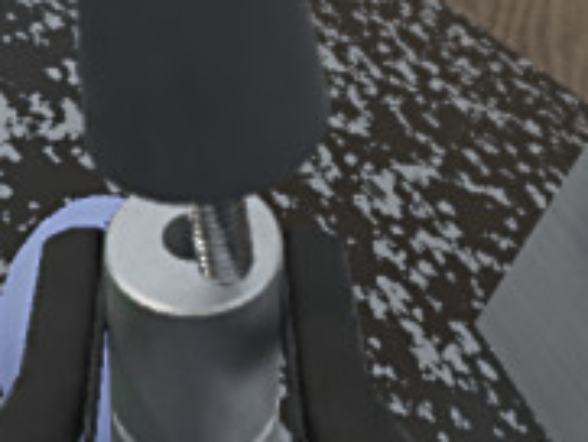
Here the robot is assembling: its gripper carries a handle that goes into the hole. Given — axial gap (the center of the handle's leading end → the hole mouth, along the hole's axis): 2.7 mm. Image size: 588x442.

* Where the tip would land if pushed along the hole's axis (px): (226, 284)
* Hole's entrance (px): (193, 236)

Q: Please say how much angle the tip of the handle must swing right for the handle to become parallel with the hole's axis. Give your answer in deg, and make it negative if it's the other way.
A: -6

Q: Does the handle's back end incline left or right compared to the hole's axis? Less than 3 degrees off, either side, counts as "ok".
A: Left
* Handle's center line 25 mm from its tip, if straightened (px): (226, 45)
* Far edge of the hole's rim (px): (193, 212)
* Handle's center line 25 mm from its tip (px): (198, 51)

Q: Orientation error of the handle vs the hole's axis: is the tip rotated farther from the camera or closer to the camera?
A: Farther

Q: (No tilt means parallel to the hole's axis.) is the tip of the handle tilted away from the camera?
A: yes
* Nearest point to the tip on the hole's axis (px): (192, 215)

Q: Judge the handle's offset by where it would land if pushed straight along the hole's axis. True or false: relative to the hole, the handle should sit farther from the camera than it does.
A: True

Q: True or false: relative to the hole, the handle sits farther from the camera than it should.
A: False
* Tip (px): (226, 262)
